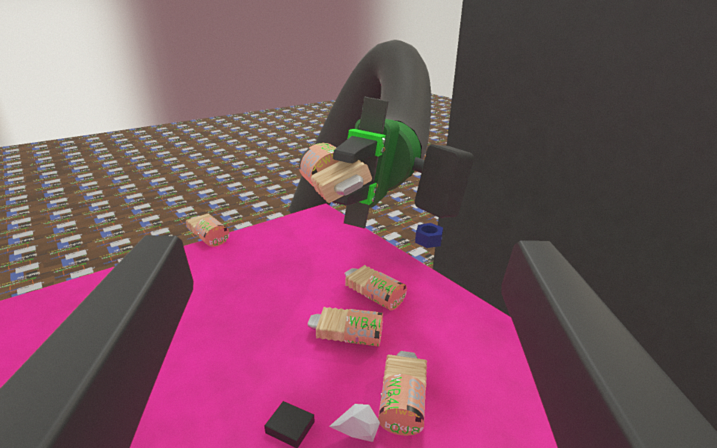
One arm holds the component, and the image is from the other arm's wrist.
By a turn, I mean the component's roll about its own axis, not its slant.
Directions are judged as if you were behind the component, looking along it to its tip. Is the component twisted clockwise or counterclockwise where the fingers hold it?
clockwise
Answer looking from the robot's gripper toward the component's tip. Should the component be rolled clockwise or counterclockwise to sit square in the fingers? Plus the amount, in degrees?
counterclockwise, 32°
